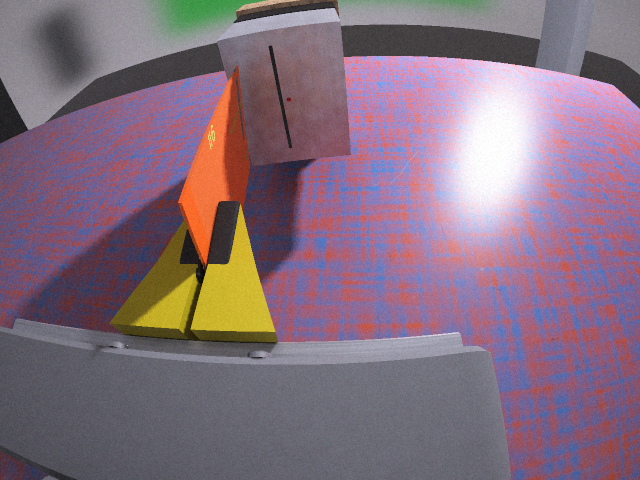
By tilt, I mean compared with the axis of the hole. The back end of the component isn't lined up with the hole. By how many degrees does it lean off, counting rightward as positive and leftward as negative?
+2°

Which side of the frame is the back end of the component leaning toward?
Right

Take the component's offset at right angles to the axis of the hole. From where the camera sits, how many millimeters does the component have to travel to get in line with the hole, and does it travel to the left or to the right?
14.7 mm, to the right

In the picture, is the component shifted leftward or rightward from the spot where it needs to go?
It's shifted leftward.

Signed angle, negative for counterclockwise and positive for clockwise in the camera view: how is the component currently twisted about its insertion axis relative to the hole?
8°

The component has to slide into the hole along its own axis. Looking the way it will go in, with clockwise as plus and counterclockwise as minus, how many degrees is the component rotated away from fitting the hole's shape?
+8°

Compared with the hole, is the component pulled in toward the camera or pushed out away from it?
Pushed out

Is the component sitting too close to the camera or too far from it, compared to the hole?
Too far

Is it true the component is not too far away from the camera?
No
